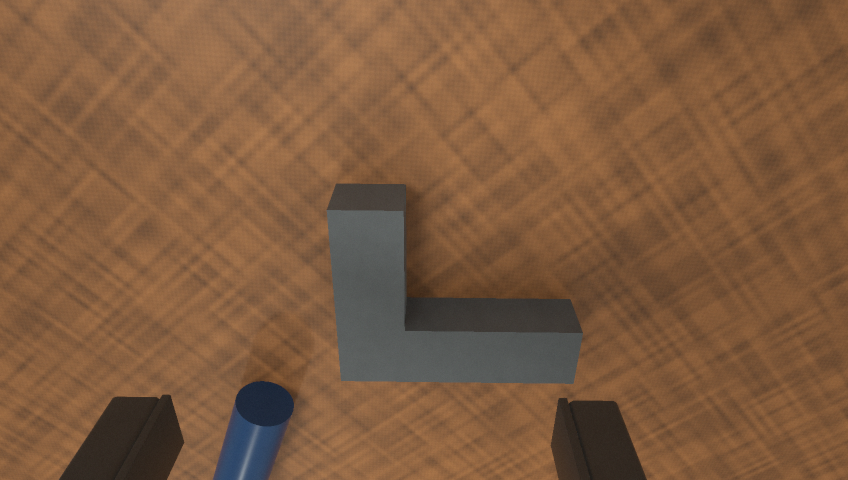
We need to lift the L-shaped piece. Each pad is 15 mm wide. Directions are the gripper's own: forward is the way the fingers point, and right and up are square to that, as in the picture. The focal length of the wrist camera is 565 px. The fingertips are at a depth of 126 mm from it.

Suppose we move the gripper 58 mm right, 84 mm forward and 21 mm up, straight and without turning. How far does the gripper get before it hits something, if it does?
All the way
